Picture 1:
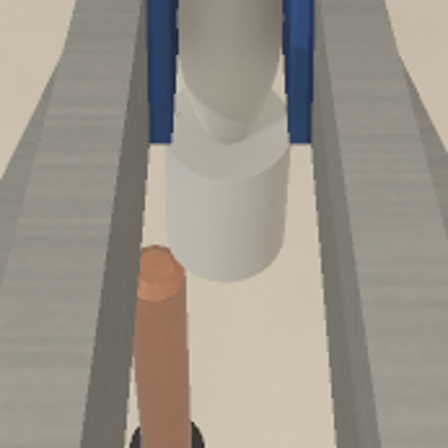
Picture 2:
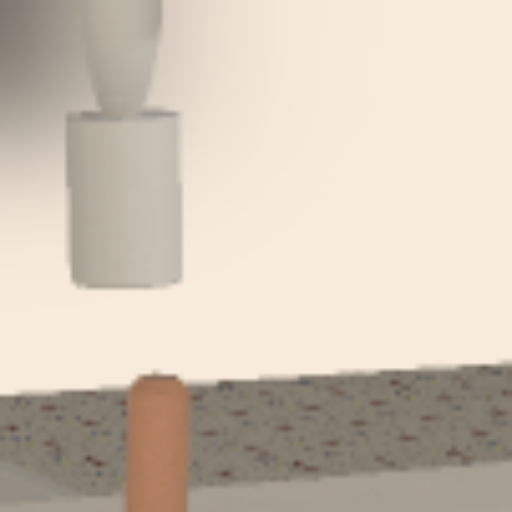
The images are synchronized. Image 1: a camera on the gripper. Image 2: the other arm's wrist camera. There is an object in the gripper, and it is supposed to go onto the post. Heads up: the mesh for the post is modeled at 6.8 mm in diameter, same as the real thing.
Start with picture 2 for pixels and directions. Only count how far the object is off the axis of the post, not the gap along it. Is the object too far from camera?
Yes
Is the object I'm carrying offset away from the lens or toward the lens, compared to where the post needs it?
It's offset away from the lens.
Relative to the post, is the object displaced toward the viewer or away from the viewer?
Away from the viewer
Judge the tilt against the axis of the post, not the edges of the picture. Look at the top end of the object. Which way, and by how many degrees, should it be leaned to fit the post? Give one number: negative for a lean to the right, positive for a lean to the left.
-3°
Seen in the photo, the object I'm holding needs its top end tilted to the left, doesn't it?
No
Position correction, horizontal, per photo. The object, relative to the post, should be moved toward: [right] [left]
Right
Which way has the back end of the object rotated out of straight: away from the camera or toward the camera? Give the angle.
Toward the camera, 2°
